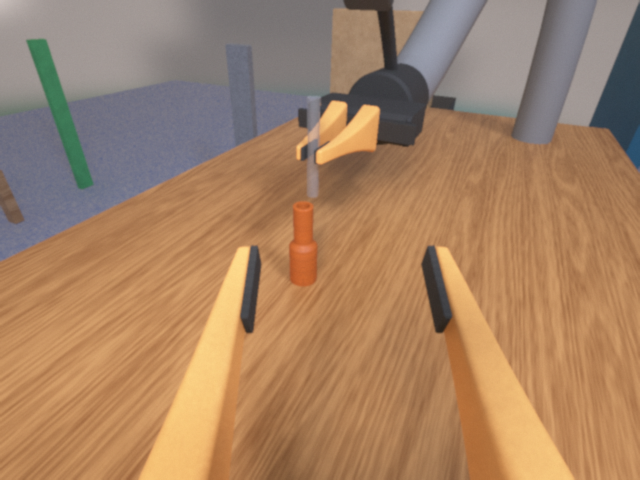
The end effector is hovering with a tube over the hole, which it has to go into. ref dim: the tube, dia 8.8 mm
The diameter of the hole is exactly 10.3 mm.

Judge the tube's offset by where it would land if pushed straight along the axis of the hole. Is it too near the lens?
No
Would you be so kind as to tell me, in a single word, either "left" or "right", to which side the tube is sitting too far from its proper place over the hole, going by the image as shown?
right
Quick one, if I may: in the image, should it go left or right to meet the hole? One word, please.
left
